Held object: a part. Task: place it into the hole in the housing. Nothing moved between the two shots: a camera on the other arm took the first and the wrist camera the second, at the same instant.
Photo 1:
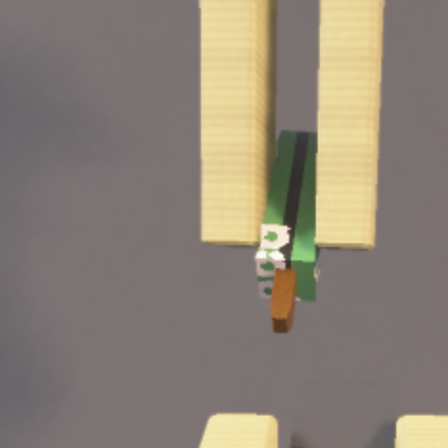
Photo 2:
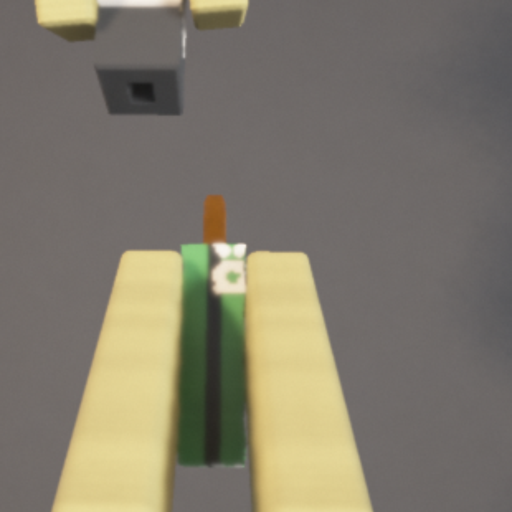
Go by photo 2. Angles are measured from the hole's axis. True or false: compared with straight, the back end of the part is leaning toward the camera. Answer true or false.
true
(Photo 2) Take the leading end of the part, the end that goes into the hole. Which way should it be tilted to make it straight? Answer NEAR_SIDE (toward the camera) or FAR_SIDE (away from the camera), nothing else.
NEAR_SIDE
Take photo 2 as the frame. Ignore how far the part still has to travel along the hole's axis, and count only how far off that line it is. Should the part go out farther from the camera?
No
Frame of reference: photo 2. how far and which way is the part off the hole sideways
9.3 mm right
